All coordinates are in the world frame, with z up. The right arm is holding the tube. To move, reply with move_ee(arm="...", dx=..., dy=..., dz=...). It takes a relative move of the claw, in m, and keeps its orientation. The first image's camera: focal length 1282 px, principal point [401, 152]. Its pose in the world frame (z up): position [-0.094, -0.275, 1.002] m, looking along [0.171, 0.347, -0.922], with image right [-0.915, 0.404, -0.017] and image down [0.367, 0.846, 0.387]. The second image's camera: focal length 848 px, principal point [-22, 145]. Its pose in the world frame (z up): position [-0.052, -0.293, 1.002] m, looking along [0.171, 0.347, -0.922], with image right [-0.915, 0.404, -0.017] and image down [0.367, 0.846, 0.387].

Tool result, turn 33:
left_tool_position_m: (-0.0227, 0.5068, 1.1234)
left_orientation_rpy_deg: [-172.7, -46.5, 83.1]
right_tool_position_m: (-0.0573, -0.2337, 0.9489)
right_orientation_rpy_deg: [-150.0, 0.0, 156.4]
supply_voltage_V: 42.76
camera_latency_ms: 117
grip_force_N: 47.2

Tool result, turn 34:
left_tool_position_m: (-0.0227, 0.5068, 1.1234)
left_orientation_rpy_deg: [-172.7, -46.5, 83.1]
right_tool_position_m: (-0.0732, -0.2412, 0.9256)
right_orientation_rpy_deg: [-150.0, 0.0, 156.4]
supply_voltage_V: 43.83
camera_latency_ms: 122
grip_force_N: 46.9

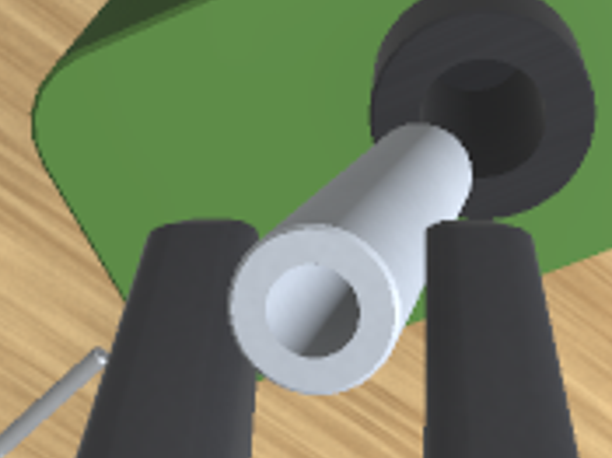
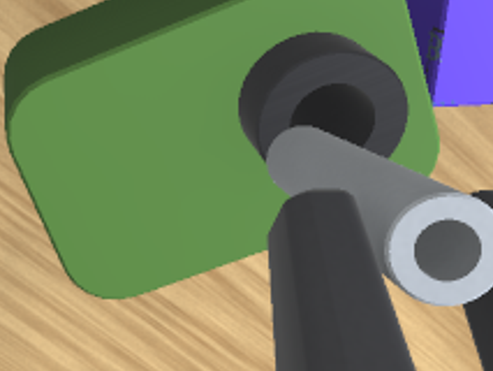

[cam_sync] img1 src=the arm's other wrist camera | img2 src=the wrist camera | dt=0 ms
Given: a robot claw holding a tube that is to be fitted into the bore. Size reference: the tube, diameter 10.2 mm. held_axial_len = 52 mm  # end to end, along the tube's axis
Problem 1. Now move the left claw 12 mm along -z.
move_ee(arm="left", dx=0.0000, dy=0.0000, dz=-0.0120)
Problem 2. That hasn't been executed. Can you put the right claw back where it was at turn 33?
move_ee(arm="right", dx=0.0159, dy=0.0075, dz=0.0233)
